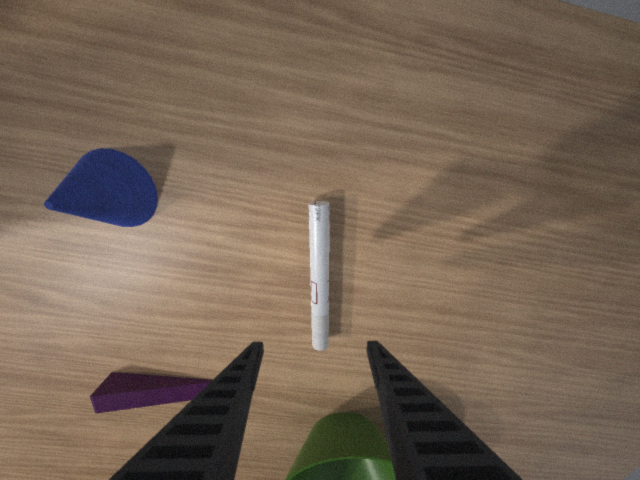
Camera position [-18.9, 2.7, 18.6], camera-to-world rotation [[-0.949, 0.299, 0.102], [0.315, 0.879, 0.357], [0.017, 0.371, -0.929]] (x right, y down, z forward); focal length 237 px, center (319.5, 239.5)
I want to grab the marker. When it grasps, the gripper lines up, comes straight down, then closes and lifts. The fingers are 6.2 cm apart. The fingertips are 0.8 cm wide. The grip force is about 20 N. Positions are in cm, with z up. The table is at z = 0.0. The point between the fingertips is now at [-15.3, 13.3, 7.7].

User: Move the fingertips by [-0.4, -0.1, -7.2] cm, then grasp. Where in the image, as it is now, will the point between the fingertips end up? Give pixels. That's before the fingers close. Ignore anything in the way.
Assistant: [319, 279]

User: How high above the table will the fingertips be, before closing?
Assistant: 0.5 cm

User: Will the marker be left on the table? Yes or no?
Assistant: No
